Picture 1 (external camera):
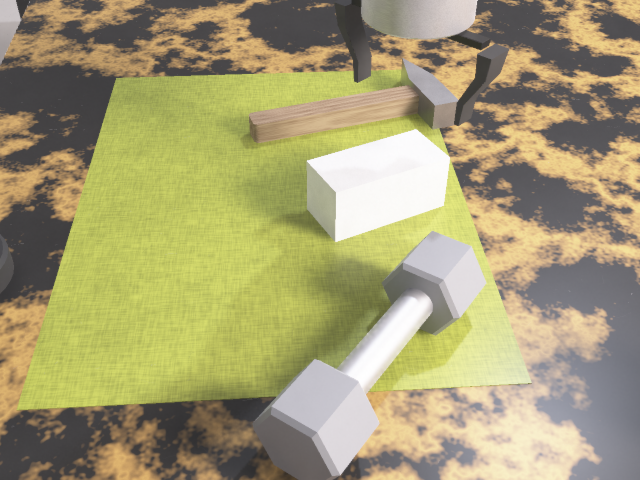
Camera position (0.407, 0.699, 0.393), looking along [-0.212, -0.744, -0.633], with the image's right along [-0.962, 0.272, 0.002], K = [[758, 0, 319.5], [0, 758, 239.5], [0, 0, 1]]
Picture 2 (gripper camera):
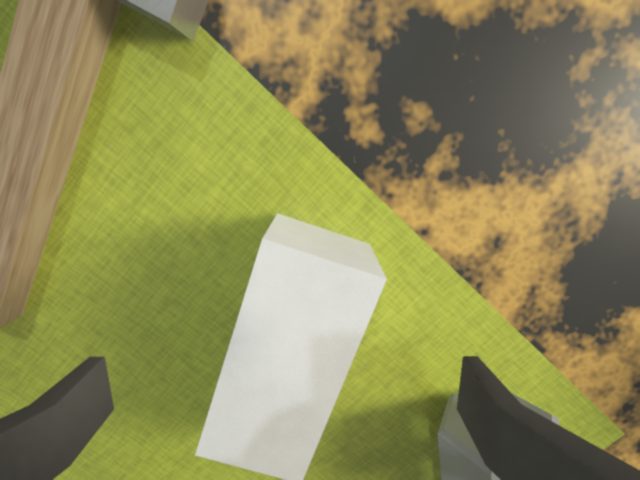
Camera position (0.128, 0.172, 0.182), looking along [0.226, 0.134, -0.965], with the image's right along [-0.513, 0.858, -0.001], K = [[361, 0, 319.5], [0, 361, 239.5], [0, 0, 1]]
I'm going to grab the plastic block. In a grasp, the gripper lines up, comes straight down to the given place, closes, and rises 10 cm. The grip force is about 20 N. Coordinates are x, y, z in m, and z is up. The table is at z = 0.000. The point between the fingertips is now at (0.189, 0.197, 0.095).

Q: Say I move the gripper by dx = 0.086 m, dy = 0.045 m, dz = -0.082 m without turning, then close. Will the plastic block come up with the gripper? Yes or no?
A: No

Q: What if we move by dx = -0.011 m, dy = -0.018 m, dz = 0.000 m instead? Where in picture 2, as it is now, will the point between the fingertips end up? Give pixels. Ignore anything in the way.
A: (246, 323)

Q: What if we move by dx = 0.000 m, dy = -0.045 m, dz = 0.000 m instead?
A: (135, 308)
